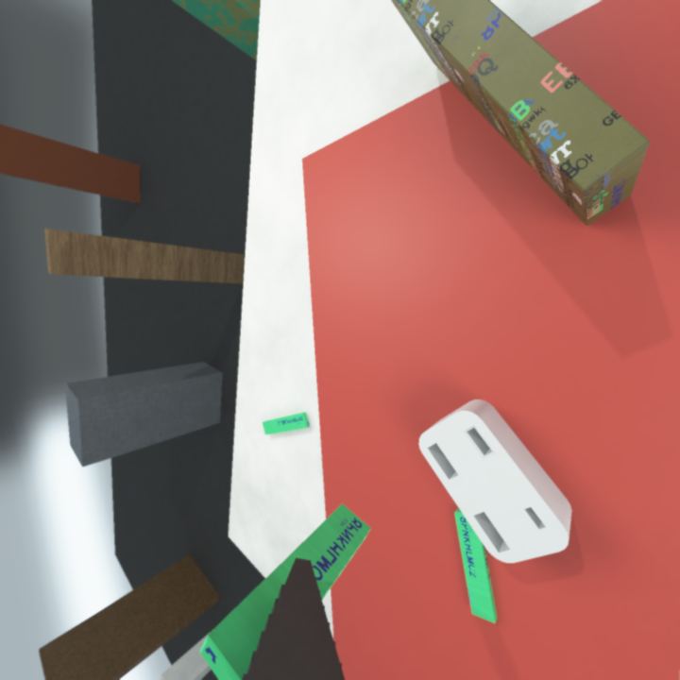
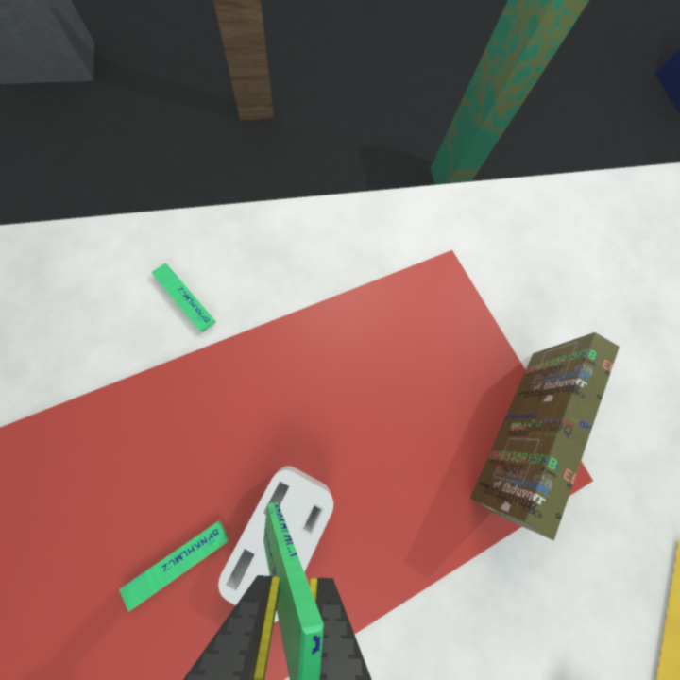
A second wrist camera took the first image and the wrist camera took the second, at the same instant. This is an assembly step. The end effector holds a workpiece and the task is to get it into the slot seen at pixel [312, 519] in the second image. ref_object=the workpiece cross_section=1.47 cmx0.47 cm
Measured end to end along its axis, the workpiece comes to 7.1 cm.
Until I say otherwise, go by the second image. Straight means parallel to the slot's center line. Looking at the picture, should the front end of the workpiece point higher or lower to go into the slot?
lower
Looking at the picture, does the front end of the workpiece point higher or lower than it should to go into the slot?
higher
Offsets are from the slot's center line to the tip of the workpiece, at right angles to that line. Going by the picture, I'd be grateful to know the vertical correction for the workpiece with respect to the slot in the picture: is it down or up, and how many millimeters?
Down, 20.3 mm
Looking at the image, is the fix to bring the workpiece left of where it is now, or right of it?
The fix is to bring it right.
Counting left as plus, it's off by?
18.6 mm
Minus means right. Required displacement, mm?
-18.6 mm
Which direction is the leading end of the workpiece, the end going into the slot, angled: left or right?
left
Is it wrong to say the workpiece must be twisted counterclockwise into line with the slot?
Yes
